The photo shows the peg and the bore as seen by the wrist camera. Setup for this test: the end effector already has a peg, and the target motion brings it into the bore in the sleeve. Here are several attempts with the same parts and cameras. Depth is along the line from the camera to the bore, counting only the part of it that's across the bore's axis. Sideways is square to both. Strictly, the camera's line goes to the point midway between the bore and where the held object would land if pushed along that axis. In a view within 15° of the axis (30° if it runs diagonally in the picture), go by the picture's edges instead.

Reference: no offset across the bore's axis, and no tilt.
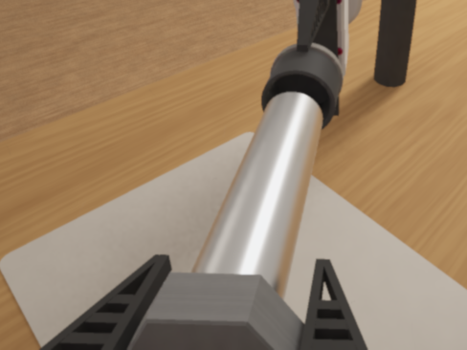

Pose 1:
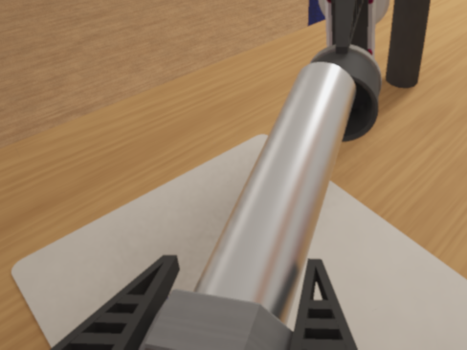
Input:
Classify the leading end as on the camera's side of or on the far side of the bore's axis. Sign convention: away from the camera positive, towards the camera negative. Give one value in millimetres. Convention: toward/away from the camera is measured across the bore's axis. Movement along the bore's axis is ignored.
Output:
-11.3
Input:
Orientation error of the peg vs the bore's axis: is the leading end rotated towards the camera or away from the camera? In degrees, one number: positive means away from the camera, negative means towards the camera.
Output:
-13
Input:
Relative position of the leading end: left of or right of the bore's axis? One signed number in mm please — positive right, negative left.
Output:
-7.0

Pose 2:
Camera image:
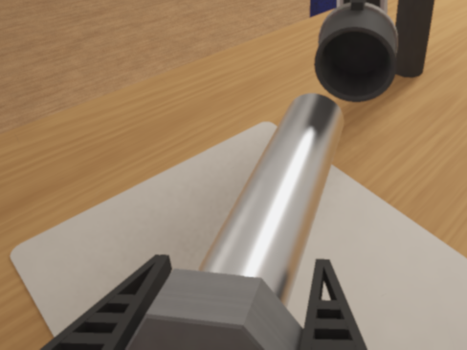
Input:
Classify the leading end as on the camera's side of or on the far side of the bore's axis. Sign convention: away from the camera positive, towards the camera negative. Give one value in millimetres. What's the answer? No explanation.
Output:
26.4
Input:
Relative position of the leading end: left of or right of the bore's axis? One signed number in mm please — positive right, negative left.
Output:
-11.9

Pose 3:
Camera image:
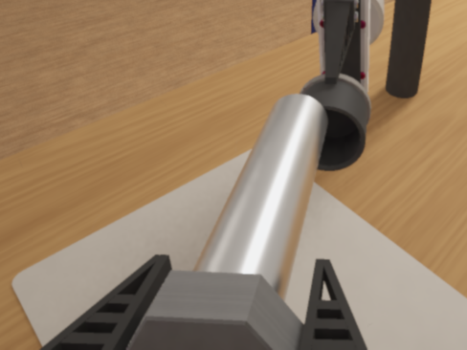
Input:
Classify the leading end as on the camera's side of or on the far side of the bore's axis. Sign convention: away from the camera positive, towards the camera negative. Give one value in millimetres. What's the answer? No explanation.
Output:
-6.3
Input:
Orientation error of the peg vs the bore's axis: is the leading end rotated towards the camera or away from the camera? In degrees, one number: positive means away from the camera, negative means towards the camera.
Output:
0
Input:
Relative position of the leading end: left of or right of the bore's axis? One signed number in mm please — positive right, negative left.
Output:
-13.5

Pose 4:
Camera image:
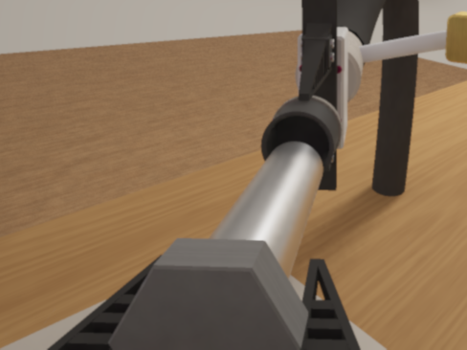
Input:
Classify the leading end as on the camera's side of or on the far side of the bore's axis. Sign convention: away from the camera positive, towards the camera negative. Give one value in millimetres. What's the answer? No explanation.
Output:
5.7
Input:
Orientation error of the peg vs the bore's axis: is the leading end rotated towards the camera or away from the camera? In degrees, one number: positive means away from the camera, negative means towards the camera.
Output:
1
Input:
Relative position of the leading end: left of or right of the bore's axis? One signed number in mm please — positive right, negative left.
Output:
3.4

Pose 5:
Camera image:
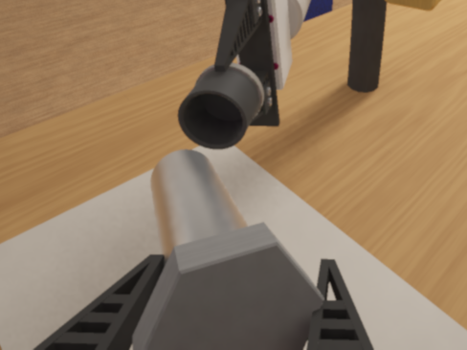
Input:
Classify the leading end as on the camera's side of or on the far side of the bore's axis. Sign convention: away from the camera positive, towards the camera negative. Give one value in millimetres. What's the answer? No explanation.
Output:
5.3
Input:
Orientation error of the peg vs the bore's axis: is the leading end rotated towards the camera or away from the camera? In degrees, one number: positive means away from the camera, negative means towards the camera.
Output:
31

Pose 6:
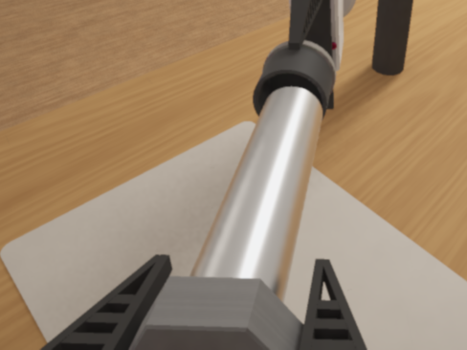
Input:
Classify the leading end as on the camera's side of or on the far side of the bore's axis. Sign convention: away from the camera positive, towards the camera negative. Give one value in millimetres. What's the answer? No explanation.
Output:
-3.6
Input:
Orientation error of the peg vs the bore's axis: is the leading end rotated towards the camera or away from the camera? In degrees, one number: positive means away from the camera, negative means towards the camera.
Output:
0
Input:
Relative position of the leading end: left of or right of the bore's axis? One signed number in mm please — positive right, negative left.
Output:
2.6

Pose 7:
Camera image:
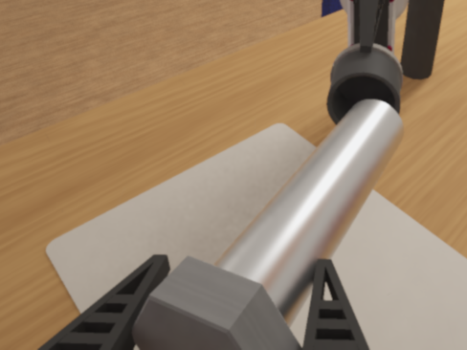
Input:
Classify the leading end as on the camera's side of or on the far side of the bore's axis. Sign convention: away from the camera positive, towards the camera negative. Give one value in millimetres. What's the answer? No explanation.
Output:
-1.3
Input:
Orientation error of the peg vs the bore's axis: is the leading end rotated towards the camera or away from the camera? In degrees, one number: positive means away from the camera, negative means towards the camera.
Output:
0
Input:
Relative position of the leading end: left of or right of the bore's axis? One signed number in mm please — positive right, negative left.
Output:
5.8
